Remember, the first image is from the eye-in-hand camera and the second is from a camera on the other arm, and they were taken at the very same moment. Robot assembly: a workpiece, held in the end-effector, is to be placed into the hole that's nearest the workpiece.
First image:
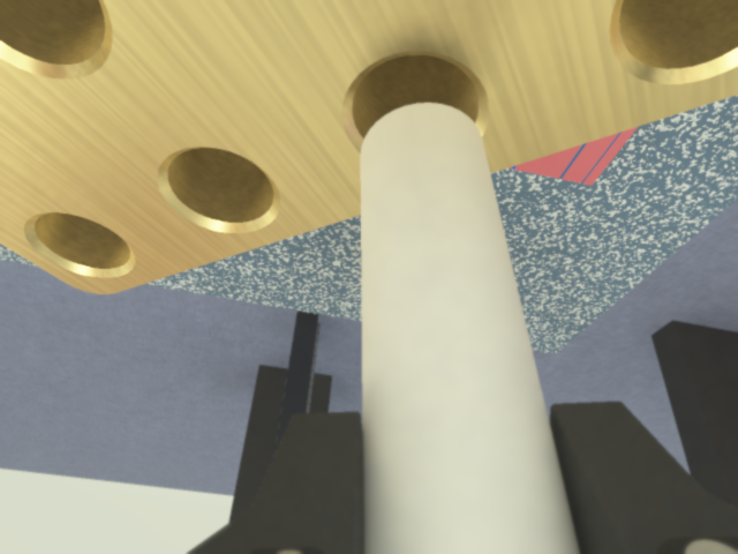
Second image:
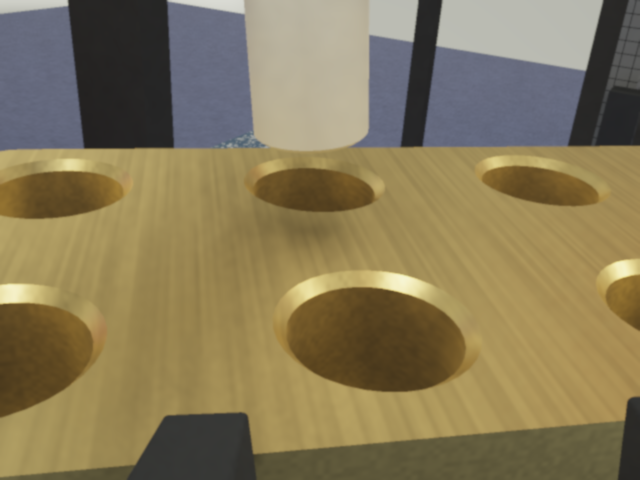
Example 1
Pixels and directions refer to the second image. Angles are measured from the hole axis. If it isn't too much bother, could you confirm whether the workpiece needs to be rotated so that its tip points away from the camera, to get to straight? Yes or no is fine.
No
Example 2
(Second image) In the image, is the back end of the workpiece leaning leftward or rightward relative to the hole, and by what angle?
Leftward, 5°
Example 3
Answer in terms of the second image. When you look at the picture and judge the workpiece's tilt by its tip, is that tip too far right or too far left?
The tip is too far right.
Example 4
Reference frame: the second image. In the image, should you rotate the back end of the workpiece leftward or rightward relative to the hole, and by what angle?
Rightward, 5°
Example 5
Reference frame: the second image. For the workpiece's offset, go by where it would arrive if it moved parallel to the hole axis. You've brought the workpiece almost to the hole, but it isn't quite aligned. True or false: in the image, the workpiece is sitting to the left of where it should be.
True
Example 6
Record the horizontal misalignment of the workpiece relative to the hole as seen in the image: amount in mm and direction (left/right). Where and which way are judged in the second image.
1.3 mm left
